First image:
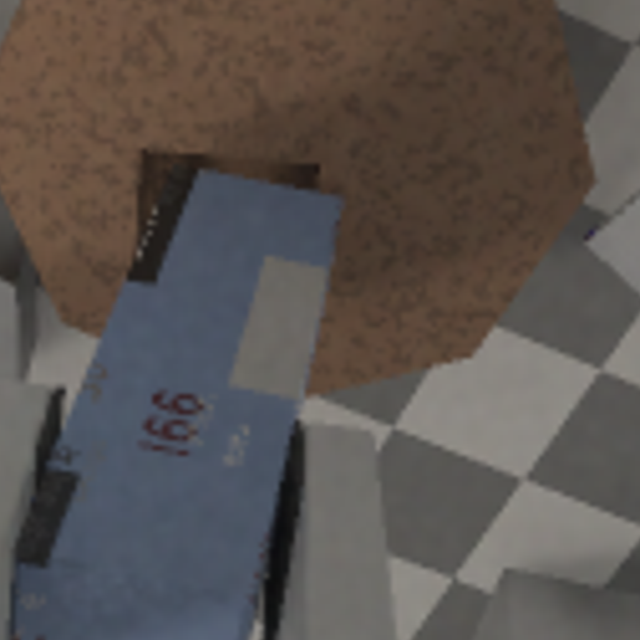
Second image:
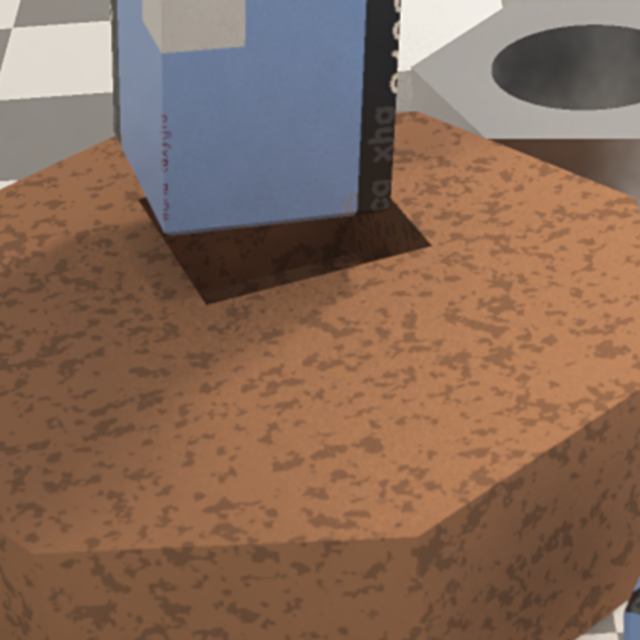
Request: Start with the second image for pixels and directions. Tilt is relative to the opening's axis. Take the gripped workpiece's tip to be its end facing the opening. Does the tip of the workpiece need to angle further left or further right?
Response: Further right
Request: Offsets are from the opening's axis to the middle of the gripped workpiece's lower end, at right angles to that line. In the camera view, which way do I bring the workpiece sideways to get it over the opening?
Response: To the right
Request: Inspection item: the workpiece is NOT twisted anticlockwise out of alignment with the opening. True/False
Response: True
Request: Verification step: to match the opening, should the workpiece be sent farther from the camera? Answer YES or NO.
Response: YES
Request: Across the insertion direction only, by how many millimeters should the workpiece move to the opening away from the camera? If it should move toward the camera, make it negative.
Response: +2.7 mm
